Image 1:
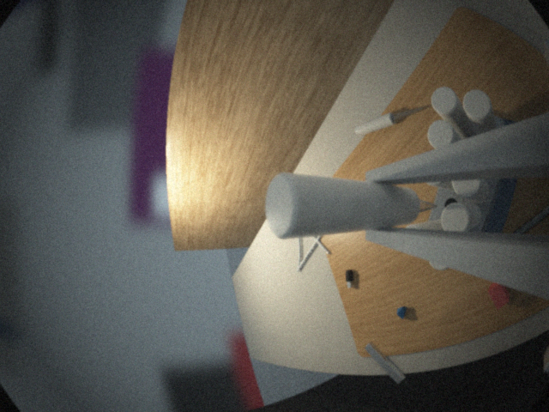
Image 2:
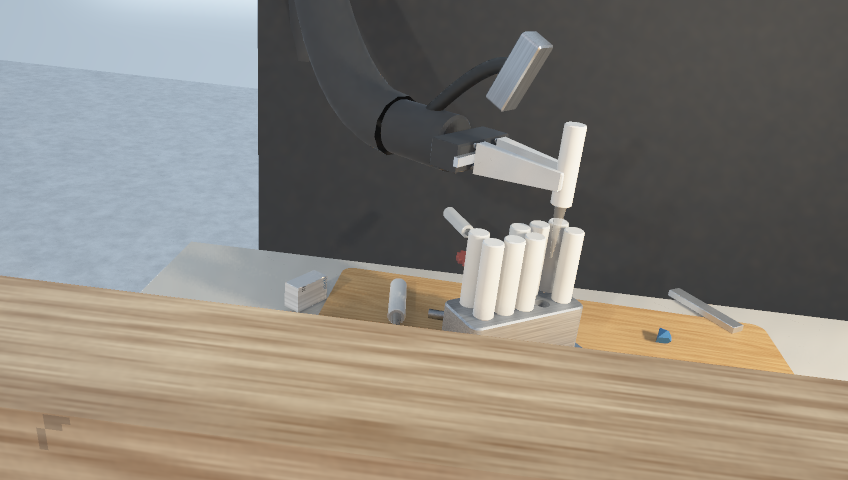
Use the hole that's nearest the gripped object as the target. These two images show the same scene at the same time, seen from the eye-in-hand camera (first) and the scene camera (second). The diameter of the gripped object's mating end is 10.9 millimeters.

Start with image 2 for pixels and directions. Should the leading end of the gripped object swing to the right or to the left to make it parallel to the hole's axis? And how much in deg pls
0°
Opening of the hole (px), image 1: [451, 206]
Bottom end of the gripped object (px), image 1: [435, 205]
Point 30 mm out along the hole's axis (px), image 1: [442, 205]
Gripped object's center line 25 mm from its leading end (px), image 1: [423, 205]
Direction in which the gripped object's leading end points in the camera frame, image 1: [0.90, 0.00, 0.43]
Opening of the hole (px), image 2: [542, 303]
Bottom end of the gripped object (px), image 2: [550, 257]
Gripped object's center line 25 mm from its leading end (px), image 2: [555, 232]
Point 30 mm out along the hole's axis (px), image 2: [547, 275]
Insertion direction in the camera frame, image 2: [-0.09, 0.91, 0.40]
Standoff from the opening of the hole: 48 mm
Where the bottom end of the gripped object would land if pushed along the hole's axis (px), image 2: [542, 303]
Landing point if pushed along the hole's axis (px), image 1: [451, 206]
